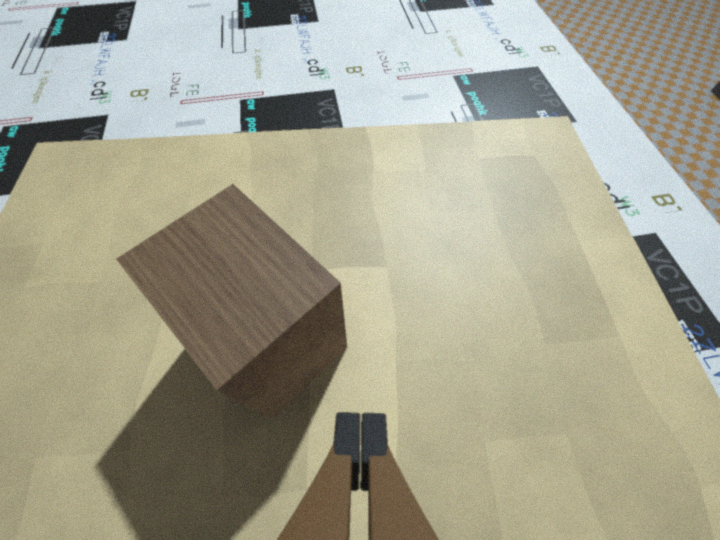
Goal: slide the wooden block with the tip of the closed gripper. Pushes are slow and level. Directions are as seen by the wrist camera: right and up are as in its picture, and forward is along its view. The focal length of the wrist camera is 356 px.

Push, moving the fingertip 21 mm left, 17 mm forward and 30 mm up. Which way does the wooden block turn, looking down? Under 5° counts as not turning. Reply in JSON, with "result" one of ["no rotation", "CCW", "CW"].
{"result": "CCW"}
